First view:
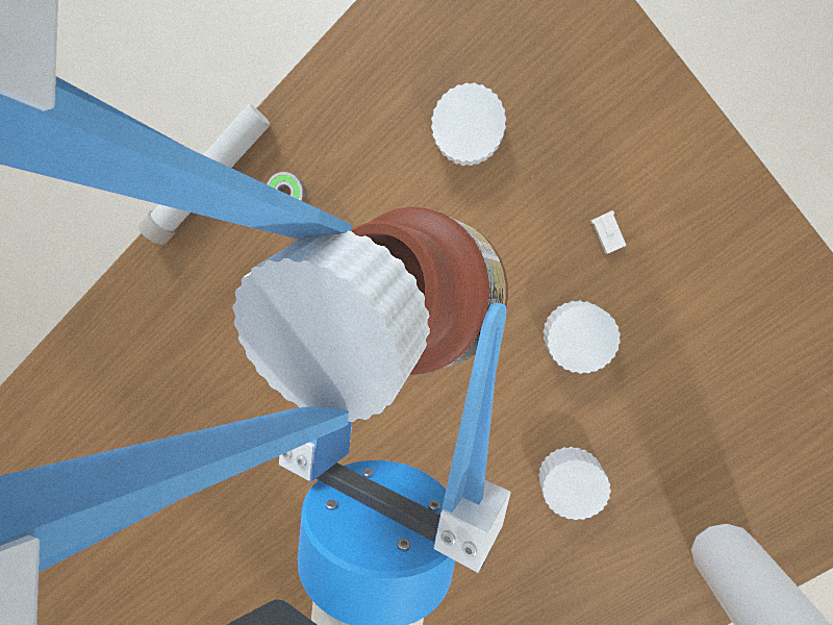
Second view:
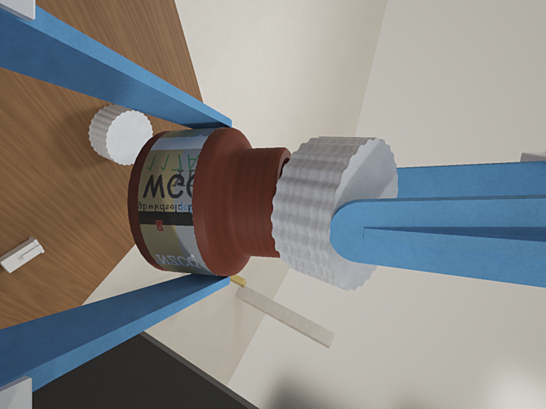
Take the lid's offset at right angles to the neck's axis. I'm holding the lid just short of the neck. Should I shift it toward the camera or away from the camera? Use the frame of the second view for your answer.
I should shift it away from the camera.
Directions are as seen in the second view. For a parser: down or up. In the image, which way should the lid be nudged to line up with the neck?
up
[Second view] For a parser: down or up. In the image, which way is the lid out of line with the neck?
down
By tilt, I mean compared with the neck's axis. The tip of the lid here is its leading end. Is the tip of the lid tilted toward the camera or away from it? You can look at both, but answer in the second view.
away
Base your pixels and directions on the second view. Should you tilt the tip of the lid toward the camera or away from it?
toward
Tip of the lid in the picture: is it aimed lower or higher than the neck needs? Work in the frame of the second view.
higher
